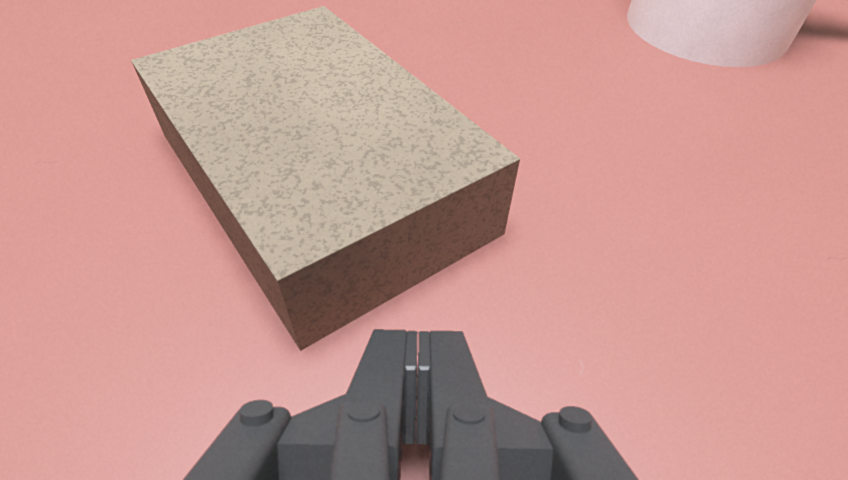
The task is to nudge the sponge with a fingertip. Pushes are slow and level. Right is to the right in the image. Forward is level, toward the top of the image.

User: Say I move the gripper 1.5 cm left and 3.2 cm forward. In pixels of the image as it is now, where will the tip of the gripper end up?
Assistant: [358, 249]

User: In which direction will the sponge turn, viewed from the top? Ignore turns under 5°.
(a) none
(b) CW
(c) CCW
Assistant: a
